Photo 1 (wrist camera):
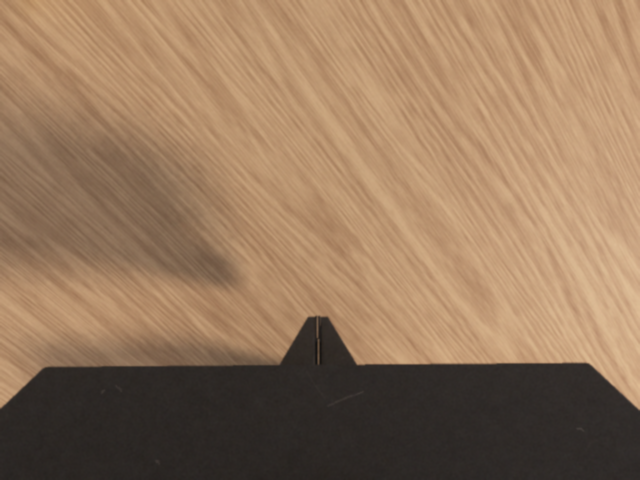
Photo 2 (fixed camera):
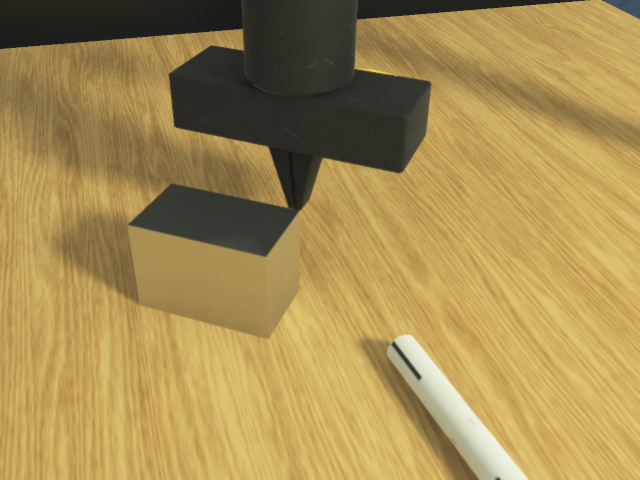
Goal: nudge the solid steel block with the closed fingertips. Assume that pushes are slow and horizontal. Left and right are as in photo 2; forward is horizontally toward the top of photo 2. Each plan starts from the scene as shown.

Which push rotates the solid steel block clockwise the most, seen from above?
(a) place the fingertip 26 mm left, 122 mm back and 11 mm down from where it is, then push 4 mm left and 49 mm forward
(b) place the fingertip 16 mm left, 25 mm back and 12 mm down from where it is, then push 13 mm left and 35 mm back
(b)
